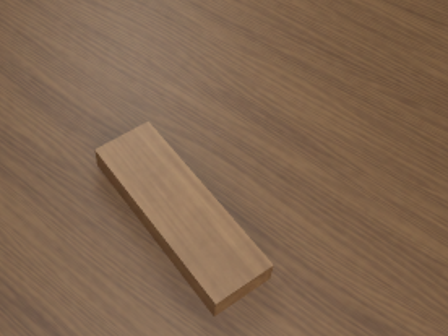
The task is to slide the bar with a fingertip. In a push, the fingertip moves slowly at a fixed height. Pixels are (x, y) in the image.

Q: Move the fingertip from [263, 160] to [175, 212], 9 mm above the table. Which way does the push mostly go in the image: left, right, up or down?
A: left

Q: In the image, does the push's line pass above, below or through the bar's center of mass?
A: Through it

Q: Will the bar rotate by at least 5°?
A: No.
